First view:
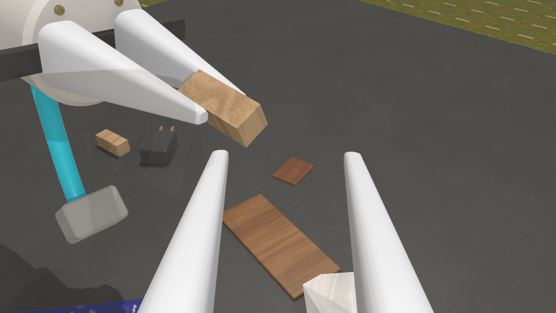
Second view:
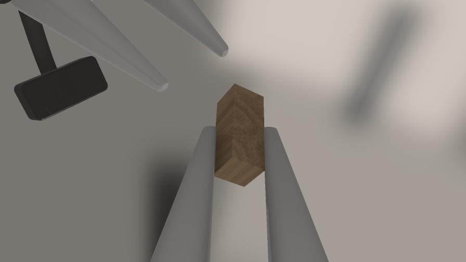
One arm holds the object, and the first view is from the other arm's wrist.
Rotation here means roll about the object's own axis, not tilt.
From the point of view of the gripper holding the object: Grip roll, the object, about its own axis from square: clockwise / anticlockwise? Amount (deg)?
31° clockwise

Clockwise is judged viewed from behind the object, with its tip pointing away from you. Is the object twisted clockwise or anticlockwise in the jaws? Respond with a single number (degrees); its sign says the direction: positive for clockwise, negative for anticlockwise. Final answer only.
31

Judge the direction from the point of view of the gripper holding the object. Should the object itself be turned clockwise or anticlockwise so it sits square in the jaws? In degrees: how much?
31° anticlockwise

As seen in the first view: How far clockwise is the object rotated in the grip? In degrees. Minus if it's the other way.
-31

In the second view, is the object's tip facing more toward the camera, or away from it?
Away
